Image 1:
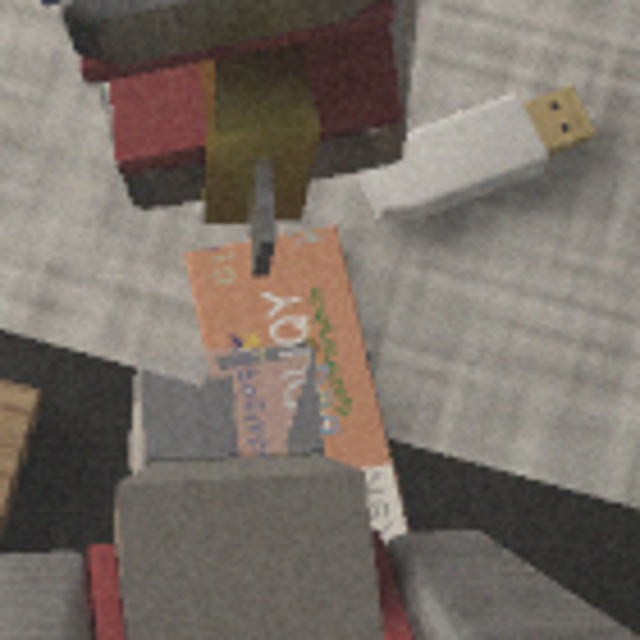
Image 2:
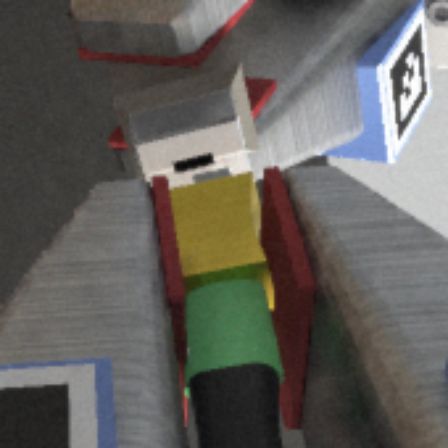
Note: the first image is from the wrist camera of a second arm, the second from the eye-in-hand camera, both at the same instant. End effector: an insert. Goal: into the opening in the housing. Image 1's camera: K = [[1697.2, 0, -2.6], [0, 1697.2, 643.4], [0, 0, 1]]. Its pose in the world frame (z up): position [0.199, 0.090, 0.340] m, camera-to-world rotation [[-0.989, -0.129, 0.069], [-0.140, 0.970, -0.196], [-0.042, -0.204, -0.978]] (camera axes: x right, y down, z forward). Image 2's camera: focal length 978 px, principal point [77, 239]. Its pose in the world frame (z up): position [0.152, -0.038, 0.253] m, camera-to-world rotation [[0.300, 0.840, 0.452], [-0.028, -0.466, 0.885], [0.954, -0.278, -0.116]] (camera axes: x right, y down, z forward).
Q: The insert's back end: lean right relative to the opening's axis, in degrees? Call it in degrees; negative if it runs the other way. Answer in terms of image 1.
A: 1
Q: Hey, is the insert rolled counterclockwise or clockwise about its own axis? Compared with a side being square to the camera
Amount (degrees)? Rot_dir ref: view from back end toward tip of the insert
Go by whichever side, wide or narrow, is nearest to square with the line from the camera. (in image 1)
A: Unclear from this view: somewhere between 1° counterclockwise and 31° counterclockwise. A closer look or another angle would help.
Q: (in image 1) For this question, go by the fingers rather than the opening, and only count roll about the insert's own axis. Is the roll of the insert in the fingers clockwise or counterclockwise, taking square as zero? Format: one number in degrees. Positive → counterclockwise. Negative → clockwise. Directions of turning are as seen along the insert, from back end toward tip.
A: 12
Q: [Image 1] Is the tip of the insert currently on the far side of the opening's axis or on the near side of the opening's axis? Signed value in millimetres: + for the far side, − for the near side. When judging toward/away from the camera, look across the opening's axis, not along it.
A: -1.5
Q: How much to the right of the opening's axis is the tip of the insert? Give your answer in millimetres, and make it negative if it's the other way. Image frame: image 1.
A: 3.2
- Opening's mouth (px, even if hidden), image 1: [215, 394]
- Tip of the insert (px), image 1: [264, 259]
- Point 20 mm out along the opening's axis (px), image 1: [187, 68]
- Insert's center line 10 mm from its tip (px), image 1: [253, 100]
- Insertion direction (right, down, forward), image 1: [0.04, 0.96, -0.29]
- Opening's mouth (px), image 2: [193, 163]
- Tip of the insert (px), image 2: [211, 174]
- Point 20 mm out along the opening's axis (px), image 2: [214, 288]
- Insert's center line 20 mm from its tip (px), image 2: [225, 309]
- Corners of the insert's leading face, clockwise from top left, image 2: [192, 174], [229, 166], [231, 173], [194, 181]
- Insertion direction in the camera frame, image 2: [0.00, -0.63, 0.77]
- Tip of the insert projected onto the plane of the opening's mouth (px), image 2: [204, 136]
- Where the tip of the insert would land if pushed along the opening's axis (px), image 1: [275, 375]
